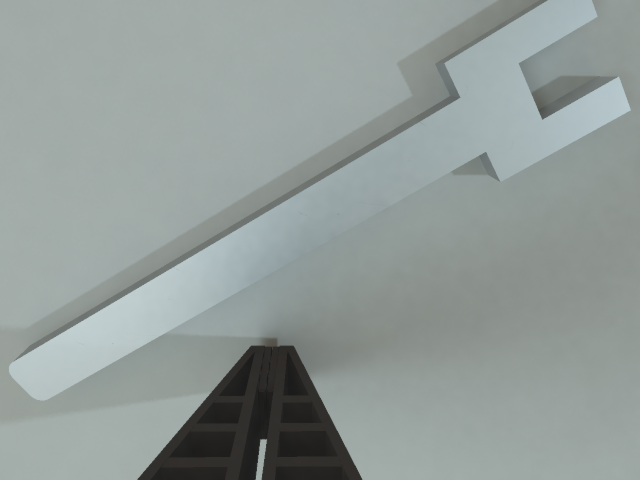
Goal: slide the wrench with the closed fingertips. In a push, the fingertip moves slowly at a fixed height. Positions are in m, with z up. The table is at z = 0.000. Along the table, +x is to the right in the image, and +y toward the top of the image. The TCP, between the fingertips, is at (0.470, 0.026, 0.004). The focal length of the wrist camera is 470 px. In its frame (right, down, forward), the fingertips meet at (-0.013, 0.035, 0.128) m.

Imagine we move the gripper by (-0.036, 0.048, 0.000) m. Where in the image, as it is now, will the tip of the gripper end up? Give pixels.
(112, 199)

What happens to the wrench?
It slides, and turns clockwise by about 30° (seen from above).

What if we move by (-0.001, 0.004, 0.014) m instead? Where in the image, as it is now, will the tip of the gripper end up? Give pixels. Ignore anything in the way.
(262, 387)

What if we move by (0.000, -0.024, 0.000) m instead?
(276, 438)
